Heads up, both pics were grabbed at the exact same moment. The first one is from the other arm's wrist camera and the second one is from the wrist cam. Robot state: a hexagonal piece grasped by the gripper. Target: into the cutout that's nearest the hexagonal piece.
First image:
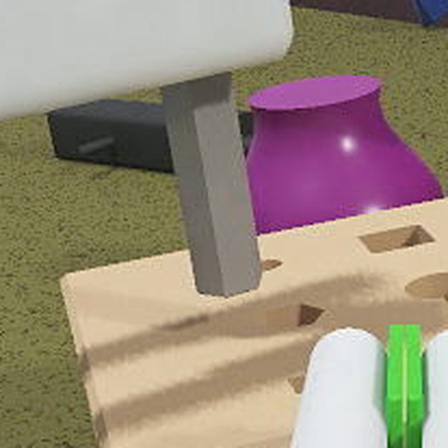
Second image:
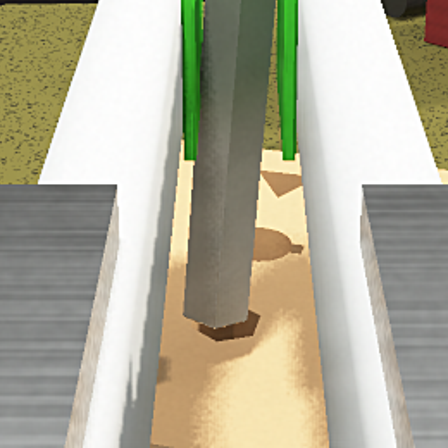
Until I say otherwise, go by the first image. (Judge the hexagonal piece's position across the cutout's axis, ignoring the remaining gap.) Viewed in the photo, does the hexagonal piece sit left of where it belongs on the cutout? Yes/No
Yes
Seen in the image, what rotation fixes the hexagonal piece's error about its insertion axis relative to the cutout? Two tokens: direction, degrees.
clockwise 13
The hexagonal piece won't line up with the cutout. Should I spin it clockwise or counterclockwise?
Spin it 13° clockwise.
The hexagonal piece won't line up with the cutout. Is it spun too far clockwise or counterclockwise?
It's spun 13° too far counterclockwise.
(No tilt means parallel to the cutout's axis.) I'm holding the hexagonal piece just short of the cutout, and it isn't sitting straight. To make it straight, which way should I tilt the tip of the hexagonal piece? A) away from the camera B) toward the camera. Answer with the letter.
B
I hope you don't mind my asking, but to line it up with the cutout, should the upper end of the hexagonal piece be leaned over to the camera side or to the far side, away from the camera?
Far side
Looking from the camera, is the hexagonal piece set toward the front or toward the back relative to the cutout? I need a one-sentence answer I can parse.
It is set toward the front.
